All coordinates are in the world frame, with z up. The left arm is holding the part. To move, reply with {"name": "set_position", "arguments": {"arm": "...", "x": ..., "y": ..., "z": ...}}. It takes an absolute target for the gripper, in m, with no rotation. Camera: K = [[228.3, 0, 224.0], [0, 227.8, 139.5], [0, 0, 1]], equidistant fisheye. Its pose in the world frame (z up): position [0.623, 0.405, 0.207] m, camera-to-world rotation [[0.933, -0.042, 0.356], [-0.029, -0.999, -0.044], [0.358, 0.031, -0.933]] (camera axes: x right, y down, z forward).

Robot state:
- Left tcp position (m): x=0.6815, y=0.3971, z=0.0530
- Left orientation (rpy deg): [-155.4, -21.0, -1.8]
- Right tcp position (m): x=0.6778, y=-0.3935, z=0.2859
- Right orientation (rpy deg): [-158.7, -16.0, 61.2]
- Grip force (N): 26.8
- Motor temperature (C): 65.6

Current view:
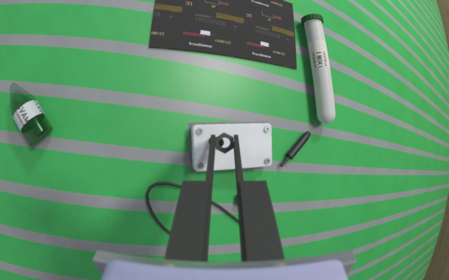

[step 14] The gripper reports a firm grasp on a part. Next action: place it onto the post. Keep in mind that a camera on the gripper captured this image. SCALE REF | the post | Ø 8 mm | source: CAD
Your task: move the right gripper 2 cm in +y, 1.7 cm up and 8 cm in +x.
{"name": "set_position", "arguments": {"arm": "right", "x": 0.7578, "y": -0.3735, "z": 0.3029}}

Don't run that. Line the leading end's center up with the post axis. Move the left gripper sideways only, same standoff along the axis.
{"name": "set_position", "arguments": {"arm": "left", "x": 0.6781, "y": 0.3970, "z": 0.0526}}
